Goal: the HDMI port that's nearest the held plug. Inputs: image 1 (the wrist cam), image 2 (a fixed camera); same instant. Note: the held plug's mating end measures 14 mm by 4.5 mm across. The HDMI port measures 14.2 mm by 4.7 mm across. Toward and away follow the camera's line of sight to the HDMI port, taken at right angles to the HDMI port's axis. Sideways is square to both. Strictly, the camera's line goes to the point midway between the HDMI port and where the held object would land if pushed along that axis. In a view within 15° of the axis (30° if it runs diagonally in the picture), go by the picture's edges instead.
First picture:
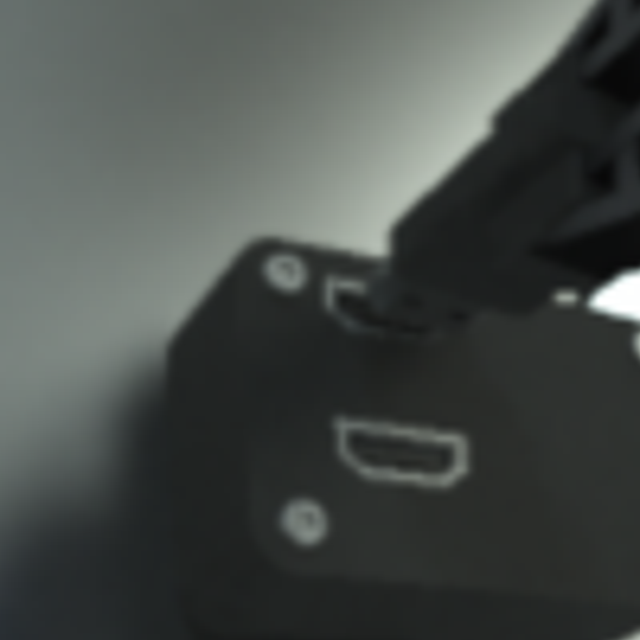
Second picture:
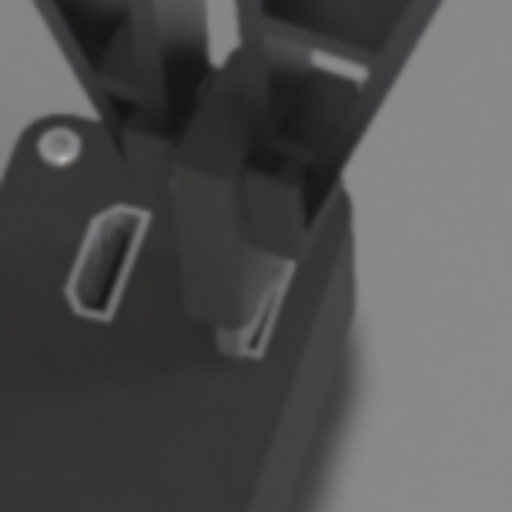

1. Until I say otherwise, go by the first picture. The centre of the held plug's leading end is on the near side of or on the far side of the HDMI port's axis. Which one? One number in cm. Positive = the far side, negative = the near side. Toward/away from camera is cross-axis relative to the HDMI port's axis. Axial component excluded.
+0.19
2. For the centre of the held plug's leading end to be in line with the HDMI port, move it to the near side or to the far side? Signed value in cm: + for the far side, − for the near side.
-0.19
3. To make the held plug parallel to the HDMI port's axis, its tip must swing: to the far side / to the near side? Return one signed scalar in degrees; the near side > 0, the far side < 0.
0
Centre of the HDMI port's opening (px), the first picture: (389, 312)
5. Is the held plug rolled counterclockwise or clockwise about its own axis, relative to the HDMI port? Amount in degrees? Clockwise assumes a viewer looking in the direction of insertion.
Clockwise, 7°
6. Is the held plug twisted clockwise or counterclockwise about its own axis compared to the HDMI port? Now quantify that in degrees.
Clockwise, 7°
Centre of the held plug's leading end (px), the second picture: (248, 307)
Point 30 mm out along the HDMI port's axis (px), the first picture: (540, 180)
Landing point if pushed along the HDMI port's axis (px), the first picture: (409, 315)
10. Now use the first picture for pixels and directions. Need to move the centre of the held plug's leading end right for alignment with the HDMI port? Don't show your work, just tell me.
No
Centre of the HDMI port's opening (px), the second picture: (254, 296)
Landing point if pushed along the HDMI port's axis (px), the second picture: (248, 315)
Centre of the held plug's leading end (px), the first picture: (416, 309)
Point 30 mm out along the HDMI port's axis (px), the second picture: (243, 150)
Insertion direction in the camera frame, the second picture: [0.00, 0.47, 0.88]
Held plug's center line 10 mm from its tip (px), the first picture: (463, 268)
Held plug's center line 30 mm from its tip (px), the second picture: (235, 160)
